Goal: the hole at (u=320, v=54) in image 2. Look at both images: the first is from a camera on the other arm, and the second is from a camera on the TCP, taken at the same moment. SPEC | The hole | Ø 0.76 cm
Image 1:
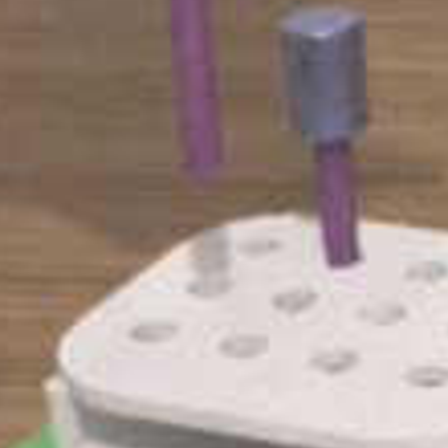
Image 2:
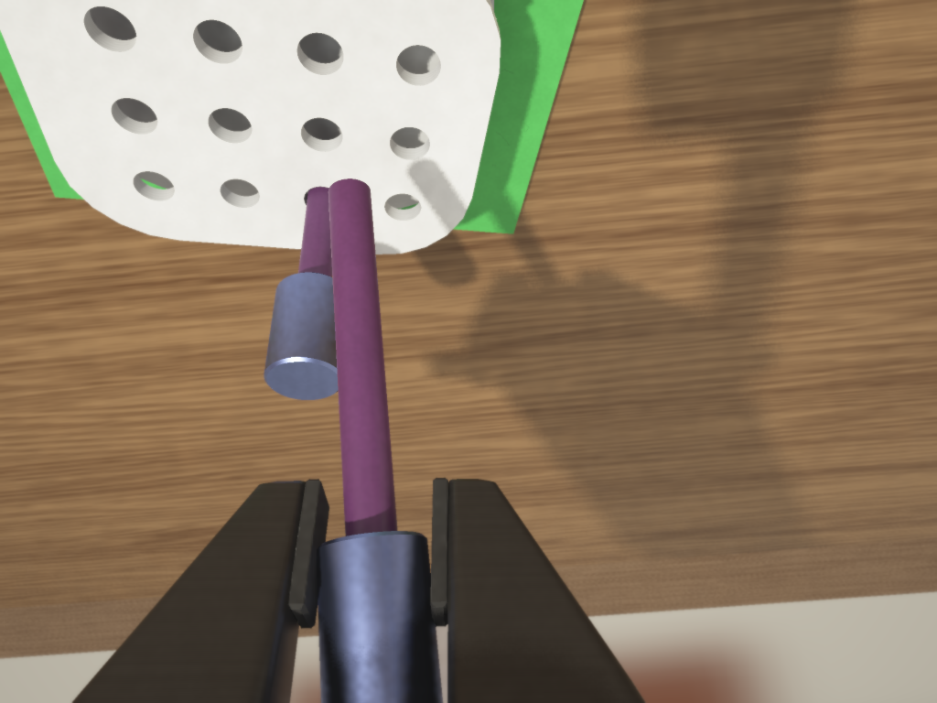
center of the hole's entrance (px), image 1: [243, 345]
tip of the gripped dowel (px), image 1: [204, 168]
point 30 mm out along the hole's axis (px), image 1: [224, 169]
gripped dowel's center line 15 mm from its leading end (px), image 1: [195, 73]
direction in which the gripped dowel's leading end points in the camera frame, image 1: [0.06, 0.99, 0.16]
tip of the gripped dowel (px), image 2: [349, 191]
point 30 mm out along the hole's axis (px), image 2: [304, 178]
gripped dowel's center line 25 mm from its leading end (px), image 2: [359, 345]
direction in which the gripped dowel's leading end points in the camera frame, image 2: [-0.12, -0.91, 0.39]
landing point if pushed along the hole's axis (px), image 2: [357, 79]
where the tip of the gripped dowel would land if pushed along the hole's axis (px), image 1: [222, 328]
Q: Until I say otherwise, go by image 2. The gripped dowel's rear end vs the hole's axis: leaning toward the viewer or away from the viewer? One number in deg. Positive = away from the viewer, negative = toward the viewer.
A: +10
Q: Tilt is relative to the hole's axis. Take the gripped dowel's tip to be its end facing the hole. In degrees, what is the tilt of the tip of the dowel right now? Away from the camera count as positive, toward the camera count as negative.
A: -10°
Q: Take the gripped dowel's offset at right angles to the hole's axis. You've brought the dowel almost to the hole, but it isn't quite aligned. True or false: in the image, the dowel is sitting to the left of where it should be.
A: False
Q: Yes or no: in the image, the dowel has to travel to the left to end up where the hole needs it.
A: Yes
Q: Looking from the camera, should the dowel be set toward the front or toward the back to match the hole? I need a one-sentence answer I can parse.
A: It should be set toward the front.
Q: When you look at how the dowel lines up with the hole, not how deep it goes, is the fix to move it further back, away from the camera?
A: No
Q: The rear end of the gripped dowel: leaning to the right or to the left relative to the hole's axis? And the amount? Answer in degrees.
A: right, 7 degrees
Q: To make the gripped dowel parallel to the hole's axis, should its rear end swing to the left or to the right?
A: left
